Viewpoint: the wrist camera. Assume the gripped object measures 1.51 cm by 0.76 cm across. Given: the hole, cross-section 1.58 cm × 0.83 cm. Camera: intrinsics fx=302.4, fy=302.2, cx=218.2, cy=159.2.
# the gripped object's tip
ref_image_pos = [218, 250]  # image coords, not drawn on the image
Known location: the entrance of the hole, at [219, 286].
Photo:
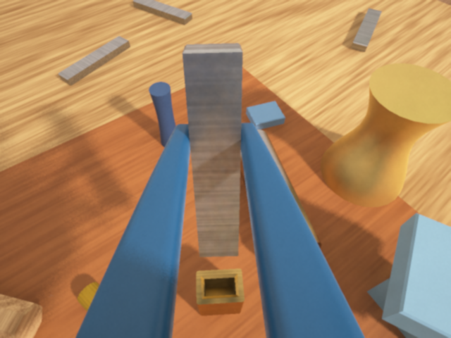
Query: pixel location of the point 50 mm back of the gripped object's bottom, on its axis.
[215, 141]
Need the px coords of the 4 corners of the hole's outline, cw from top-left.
[203, 278], [234, 276], [236, 293], [204, 295]
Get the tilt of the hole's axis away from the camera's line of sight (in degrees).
13°
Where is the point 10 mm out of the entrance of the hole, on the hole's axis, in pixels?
[219, 280]
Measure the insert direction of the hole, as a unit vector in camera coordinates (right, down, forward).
[0.00, 0.59, 0.81]
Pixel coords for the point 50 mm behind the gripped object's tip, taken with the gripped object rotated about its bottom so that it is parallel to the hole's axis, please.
[218, 185]
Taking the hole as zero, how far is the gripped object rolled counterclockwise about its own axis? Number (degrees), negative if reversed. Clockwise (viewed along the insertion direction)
-2
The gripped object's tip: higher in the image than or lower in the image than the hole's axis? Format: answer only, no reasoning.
Higher
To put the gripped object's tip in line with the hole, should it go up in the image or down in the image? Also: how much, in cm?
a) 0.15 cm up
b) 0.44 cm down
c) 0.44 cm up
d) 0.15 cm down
b
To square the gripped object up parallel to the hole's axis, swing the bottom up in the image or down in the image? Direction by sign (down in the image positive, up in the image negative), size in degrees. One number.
-21
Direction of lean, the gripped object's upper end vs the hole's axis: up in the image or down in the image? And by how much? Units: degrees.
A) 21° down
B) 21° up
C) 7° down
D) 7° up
B
